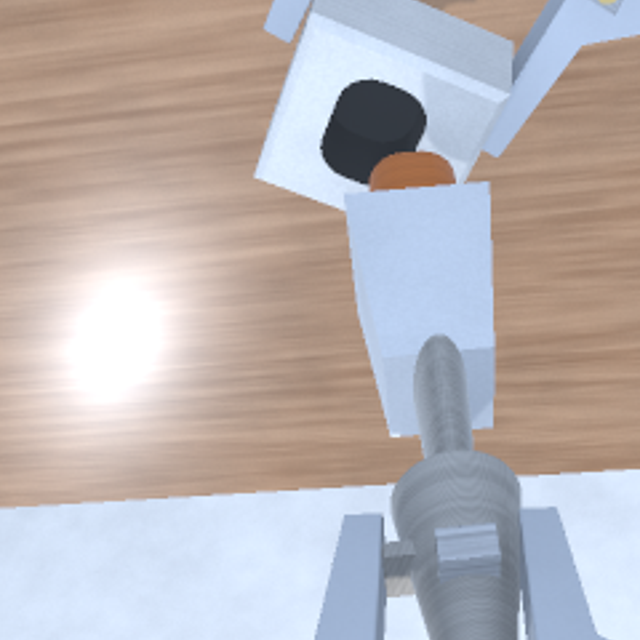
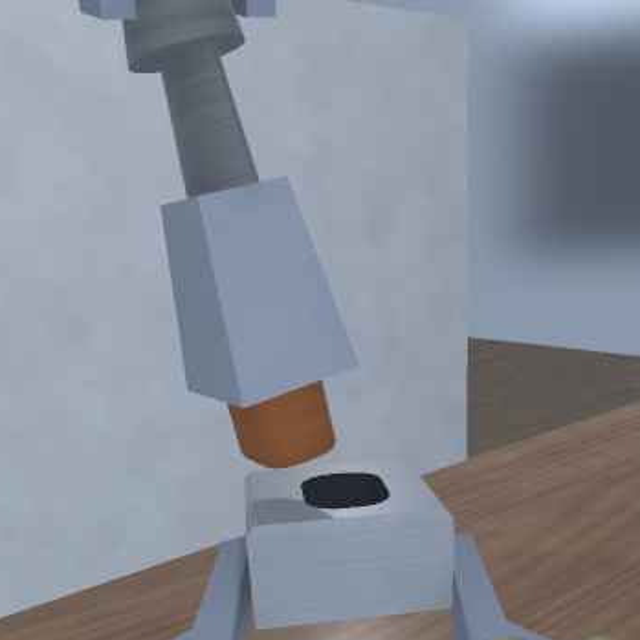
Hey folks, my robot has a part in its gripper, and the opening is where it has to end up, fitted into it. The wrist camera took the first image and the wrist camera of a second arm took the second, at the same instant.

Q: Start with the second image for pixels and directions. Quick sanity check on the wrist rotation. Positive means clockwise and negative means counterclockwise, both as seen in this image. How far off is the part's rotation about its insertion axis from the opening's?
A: -24°
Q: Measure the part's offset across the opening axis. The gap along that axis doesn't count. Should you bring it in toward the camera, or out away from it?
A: In toward the camera
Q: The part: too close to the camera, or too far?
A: Too far
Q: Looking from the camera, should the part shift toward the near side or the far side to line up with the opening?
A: Near side
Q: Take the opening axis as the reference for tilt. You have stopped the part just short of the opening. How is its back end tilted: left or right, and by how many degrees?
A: Left, 9°
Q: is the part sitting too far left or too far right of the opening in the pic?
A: too far left
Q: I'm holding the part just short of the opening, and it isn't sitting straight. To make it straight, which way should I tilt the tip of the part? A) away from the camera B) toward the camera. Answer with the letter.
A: B
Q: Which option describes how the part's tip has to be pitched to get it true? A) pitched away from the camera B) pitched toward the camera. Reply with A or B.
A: B
